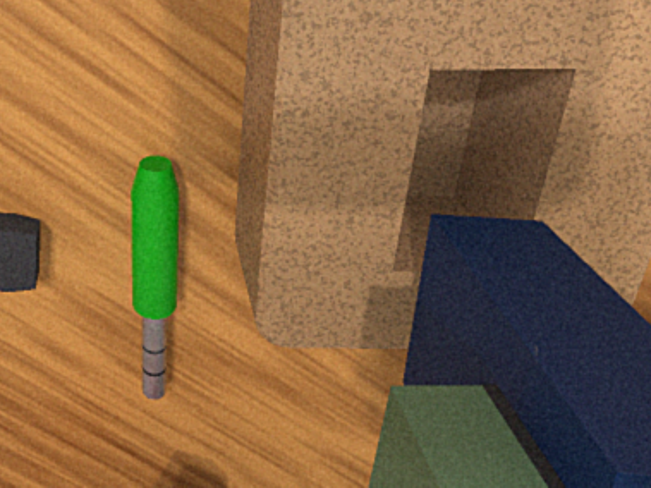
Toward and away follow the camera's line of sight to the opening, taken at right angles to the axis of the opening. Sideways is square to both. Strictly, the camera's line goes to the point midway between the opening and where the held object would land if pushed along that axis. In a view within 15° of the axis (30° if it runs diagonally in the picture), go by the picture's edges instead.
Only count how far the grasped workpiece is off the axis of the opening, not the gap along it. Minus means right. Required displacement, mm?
-15 mm
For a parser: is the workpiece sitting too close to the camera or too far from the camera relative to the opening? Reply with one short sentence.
It is too far from the camera.
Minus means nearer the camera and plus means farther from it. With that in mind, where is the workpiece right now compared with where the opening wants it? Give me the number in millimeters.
+16 mm
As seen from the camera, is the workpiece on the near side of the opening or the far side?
far
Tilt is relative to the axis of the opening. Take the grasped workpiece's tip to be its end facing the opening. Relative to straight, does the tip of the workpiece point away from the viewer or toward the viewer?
away
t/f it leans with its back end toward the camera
true
